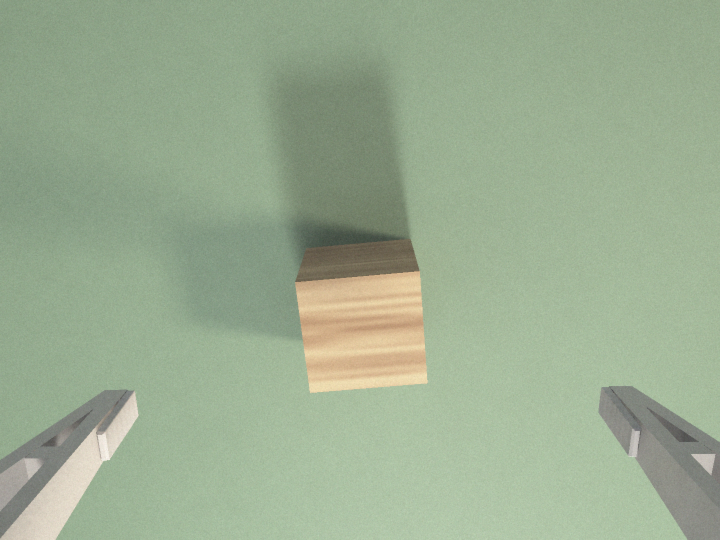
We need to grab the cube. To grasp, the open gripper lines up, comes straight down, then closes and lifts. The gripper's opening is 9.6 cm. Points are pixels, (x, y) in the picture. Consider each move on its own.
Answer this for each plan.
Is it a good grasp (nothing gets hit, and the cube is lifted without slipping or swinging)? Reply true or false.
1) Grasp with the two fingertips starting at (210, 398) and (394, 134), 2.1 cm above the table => false
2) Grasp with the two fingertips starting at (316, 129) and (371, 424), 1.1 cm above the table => true
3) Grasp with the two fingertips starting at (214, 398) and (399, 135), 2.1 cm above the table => false
